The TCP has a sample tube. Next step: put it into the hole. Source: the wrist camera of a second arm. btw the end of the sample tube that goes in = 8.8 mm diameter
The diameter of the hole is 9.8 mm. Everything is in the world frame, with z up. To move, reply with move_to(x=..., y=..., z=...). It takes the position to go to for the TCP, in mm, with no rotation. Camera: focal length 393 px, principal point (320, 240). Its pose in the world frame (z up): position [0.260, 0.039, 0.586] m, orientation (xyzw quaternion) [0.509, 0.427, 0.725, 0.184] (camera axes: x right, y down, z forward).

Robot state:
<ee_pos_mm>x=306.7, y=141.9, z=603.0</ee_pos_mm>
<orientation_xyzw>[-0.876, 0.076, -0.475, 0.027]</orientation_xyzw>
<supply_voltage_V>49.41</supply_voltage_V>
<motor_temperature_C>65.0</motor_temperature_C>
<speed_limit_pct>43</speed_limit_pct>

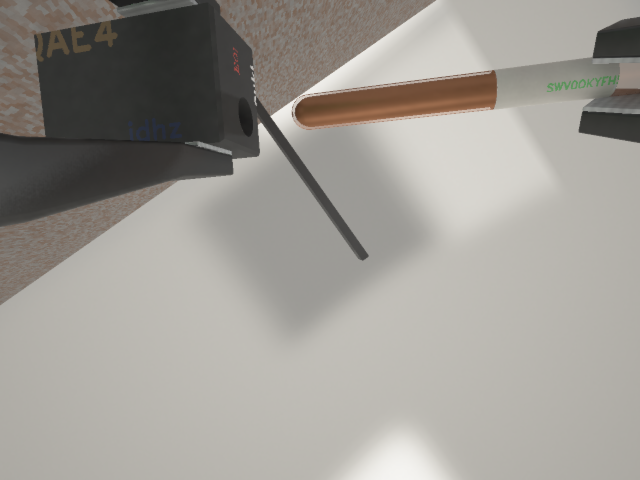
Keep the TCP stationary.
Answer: move_to(x=306.7, y=141.9, z=603.0)
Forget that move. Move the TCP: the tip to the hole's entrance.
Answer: move_to(x=310.3, y=132.2, z=597.1)
